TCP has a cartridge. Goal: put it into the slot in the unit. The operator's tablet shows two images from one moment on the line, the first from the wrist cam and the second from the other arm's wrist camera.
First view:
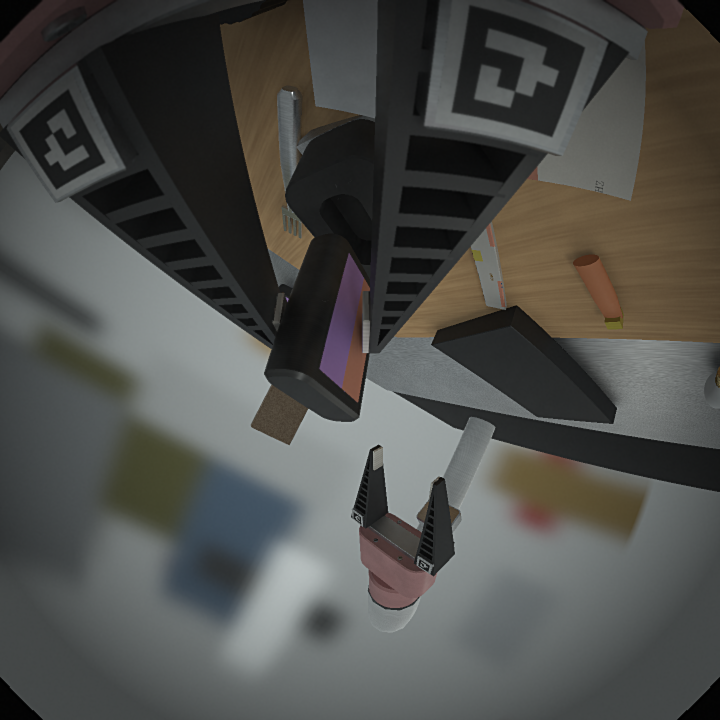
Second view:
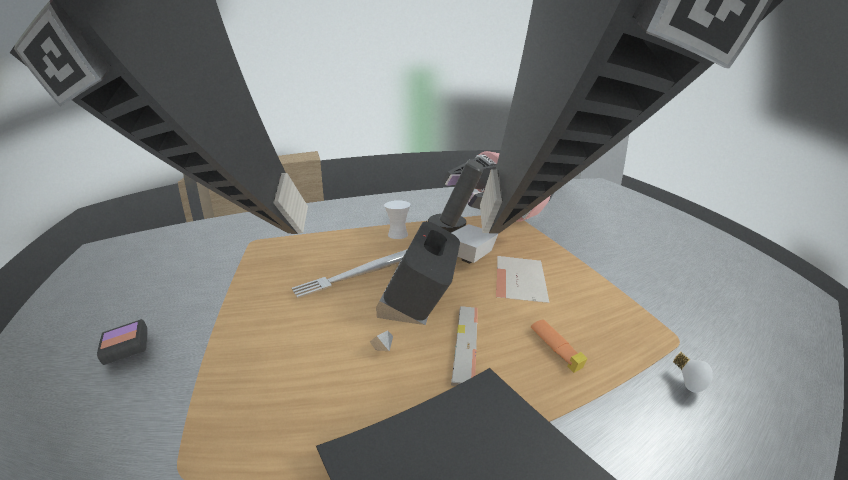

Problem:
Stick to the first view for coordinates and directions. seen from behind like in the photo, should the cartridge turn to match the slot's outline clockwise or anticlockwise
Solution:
anticlockwise
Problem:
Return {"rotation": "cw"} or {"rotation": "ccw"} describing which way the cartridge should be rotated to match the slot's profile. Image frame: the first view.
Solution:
{"rotation": "ccw"}
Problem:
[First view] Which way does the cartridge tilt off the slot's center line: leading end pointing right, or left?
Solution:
right
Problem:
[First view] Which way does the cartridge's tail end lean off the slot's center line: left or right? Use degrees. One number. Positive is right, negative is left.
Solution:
-5
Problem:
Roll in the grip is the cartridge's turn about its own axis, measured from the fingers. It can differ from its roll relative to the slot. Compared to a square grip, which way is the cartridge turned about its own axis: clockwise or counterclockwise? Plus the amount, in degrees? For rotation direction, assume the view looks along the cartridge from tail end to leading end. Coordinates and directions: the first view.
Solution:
counterclockwise, 24°
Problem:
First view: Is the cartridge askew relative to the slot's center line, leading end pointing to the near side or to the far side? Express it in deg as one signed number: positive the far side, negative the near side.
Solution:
1
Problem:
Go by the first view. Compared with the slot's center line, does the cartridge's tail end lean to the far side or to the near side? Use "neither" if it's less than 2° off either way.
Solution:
neither
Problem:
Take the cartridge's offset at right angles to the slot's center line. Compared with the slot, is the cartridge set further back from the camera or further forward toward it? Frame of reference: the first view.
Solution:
Further forward
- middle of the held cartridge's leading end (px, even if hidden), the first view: (347, 271)
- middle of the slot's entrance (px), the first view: (356, 232)
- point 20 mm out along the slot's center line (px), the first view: (352, 264)
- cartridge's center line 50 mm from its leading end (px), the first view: (318, 390)
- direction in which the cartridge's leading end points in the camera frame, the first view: [0.16, -0.88, 0.44]
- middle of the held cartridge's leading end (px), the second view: (449, 218)
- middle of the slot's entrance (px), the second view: (435, 242)
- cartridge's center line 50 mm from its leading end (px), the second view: (473, 168)
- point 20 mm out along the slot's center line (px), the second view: (446, 225)
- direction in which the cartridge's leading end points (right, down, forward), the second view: [-0.39, 0.83, 0.40]
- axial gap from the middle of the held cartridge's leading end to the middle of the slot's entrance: 26.0 mm
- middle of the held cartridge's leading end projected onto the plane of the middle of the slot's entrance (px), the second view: (436, 240)
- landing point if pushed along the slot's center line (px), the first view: (352, 228)
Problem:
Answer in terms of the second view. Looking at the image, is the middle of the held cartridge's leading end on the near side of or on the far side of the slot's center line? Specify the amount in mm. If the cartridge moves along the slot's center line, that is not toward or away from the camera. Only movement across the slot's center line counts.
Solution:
far side, 2.8 mm
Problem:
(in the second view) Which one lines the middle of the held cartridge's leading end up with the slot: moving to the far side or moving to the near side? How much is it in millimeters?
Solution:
near side, 2.8 mm
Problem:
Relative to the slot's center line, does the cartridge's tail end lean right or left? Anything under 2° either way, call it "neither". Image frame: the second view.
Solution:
left
